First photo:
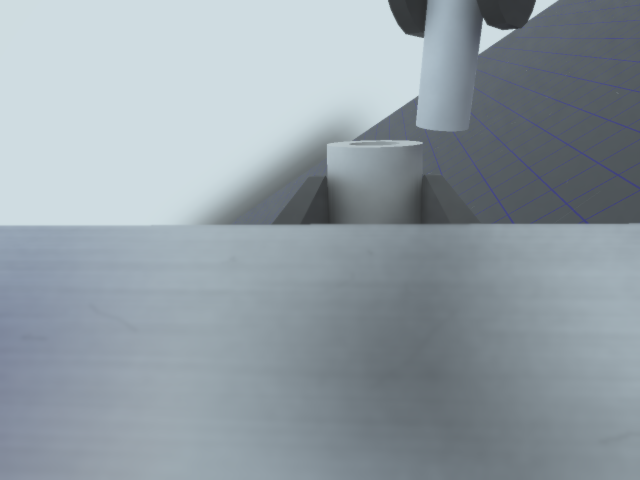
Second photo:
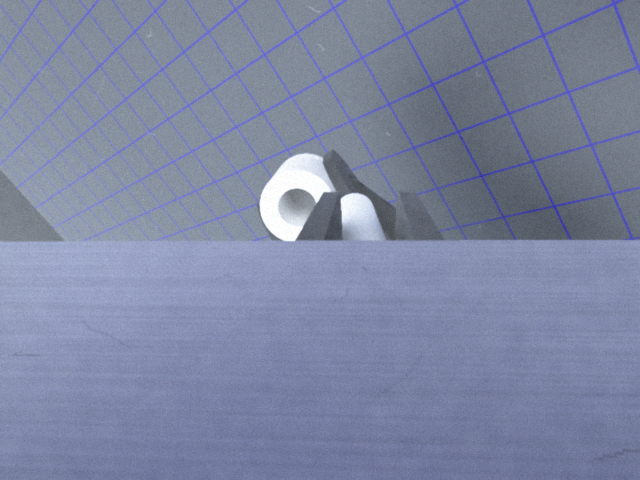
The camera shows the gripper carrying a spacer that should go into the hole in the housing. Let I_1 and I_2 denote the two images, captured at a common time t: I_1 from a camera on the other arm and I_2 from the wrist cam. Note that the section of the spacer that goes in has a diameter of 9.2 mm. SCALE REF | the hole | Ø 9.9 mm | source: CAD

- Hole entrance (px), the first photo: (374, 143)
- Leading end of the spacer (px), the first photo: (441, 126)
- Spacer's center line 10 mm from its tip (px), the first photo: (448, 67)
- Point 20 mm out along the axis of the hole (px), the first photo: (374, 33)
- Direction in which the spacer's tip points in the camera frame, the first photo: [-0.03, 0.93, 0.38]
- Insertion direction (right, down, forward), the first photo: [0.03, 0.97, 0.25]
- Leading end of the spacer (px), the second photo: (354, 211)
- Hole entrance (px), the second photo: (297, 207)
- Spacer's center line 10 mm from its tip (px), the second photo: (359, 227)
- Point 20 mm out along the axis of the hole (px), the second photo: (285, 233)
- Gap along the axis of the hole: 3.3 mm
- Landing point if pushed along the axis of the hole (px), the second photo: (354, 207)
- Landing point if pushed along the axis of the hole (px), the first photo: (441, 145)

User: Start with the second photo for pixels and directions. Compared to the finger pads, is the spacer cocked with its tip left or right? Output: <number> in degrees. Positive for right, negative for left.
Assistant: -7

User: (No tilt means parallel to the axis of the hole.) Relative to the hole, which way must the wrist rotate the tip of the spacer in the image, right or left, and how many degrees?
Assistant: Right, 8 degrees

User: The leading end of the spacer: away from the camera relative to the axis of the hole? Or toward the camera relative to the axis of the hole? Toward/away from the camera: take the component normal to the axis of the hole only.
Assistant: Toward

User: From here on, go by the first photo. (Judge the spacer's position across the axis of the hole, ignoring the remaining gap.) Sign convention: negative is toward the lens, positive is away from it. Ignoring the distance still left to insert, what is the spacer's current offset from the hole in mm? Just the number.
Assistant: -6.9

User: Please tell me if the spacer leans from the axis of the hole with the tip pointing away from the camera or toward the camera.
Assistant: Away

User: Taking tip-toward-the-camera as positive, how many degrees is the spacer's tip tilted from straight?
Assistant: -7 degrees
